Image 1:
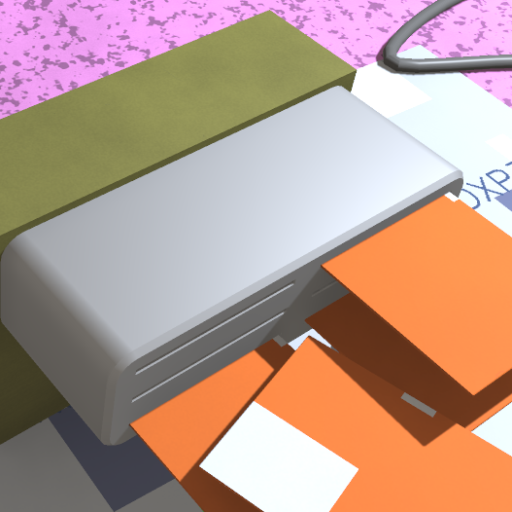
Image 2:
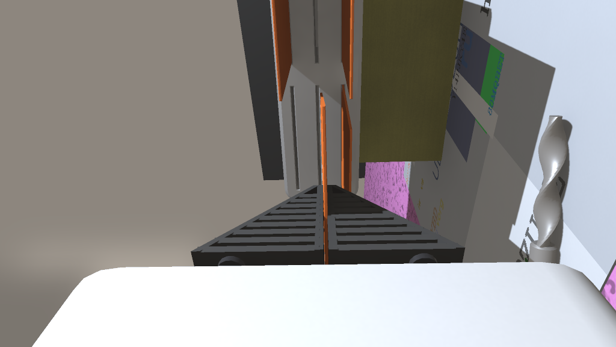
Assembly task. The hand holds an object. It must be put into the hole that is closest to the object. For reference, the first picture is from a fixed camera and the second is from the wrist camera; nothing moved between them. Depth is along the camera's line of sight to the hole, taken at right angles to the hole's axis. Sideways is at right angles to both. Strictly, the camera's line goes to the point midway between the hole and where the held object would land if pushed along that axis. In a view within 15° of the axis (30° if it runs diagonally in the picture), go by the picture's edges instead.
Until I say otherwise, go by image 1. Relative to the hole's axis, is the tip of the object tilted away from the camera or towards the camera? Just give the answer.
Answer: towards
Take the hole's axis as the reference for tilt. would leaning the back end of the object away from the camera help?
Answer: no
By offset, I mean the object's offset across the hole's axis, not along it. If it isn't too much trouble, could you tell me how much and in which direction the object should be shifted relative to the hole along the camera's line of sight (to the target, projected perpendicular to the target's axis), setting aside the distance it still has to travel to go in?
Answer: 1.9 mm toward the camera
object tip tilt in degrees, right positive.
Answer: -13
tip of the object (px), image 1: (256, 397)
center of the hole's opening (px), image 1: (213, 352)
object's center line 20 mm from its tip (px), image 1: (324, 441)
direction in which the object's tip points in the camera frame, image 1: [-0.77, -0.45, 0.45]
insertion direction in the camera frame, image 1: [-0.57, -0.56, 0.60]
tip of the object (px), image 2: (322, 154)
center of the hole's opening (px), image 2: (318, 141)
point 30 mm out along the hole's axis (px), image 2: (318, 170)
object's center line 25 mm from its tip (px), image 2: (323, 166)
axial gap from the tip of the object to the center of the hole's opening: 16.3 mm
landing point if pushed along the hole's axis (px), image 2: (322, 139)
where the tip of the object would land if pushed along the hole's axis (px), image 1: (214, 355)
